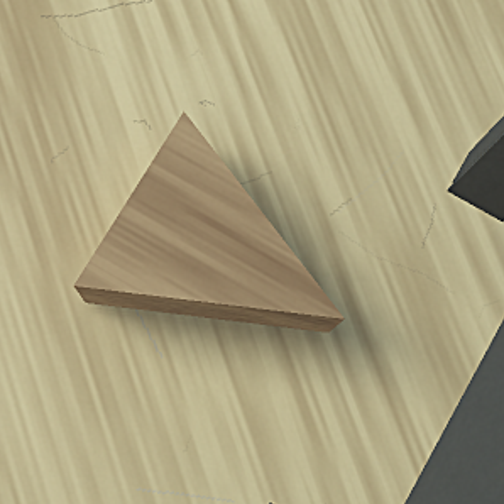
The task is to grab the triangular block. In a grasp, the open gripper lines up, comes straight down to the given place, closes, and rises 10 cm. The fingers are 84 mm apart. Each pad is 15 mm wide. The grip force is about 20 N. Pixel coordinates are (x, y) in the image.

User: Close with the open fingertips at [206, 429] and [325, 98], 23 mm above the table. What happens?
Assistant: A finger catches its edge, and pushes it aside.
